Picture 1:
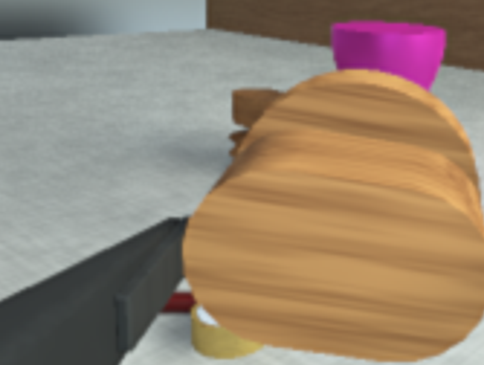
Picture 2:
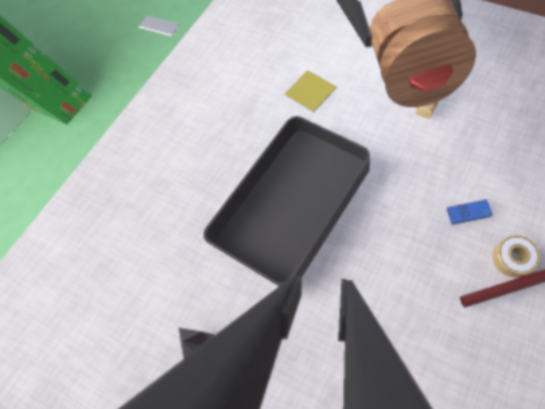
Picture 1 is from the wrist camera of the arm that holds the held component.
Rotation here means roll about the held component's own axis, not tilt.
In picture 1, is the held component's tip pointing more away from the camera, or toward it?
away
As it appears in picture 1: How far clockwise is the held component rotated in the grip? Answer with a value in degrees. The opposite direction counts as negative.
6
